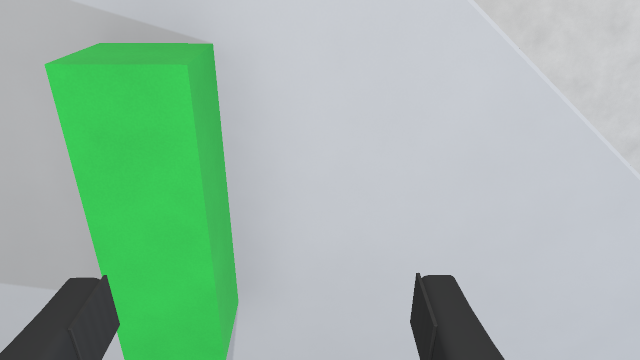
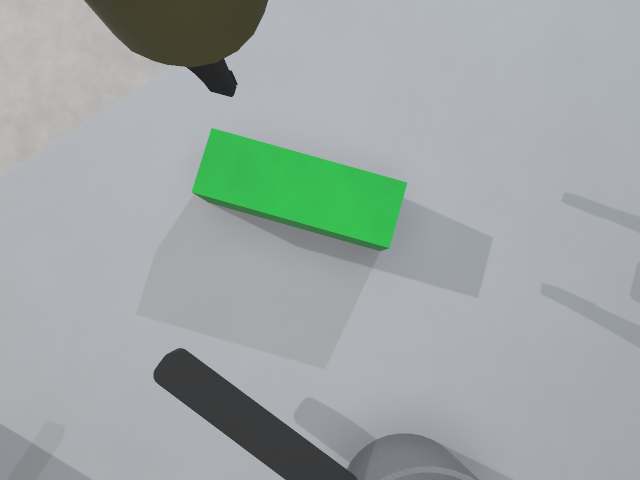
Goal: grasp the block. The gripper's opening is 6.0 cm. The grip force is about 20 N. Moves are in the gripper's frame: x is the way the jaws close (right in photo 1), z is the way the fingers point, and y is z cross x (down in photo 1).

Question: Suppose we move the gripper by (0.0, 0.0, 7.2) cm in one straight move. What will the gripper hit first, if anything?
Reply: Nothing
